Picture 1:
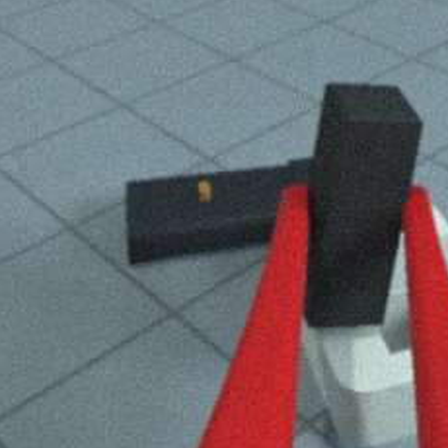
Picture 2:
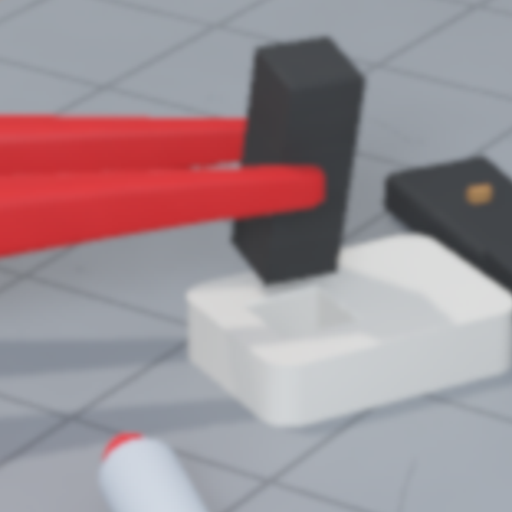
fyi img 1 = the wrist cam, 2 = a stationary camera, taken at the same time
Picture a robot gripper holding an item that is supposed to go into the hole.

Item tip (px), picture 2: [283, 260]
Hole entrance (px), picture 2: [301, 311]
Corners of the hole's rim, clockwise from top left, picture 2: [243, 304], [316, 286], [359, 318], [285, 337]
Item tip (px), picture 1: [335, 304]

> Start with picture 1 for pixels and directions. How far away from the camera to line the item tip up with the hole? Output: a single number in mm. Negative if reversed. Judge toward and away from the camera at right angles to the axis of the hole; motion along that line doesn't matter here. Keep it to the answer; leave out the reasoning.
+0.8

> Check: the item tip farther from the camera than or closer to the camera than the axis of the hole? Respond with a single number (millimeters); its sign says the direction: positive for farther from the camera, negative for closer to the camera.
-0.8
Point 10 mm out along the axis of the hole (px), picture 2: [301, 261]
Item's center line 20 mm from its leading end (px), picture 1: [352, 211]
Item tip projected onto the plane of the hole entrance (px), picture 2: [283, 276]
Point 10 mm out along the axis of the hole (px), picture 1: [413, 272]

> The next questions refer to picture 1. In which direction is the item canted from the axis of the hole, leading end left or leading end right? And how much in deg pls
10° left

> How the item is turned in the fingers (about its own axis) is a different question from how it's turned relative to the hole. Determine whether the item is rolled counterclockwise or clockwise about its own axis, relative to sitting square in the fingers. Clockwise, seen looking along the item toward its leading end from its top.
Counterclockwise

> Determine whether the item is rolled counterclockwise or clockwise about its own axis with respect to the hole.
Clockwise

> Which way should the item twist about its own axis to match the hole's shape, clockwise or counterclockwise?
Counterclockwise
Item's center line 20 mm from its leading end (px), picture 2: [295, 168]
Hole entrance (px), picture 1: [412, 316]

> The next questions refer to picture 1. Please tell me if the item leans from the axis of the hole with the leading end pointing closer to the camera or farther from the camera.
Closer

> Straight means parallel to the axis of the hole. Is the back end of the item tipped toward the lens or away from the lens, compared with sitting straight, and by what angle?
Away from the lens, 5°
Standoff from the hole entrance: 3.1 mm
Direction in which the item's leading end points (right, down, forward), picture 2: [-0.10, 0.80, 0.60]
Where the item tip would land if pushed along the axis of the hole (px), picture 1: [335, 317]
